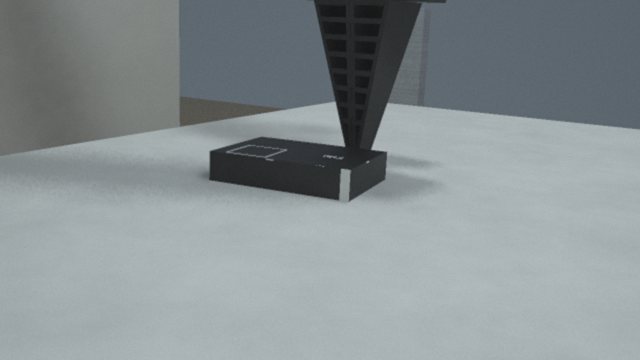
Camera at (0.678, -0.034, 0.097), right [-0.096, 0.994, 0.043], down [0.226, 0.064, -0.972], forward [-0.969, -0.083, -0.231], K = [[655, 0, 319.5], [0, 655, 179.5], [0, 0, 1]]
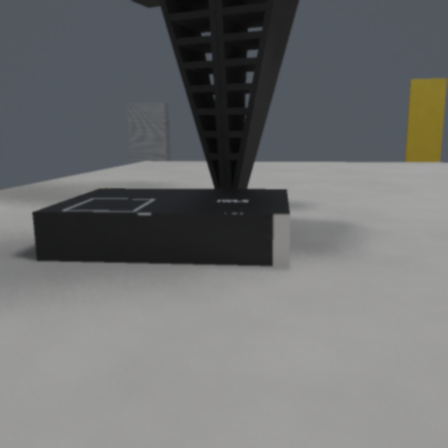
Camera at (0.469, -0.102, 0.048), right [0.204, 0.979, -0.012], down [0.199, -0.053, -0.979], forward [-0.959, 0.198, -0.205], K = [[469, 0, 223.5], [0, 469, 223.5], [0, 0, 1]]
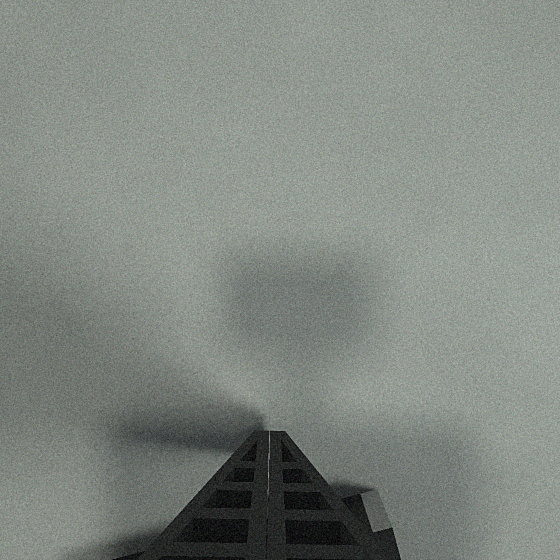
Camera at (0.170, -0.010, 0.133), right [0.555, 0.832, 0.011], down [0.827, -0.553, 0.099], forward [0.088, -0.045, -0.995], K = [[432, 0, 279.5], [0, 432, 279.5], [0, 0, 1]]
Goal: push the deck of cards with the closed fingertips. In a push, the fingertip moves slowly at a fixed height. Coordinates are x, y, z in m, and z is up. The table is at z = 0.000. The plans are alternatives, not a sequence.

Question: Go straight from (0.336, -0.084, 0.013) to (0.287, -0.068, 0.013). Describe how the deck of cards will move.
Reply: It slides, and turns counterclockwise by about 20° (seen from above).

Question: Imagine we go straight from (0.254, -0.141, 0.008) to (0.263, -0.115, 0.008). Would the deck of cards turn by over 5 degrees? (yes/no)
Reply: no

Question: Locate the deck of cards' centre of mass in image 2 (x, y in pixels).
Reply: (177, 220)
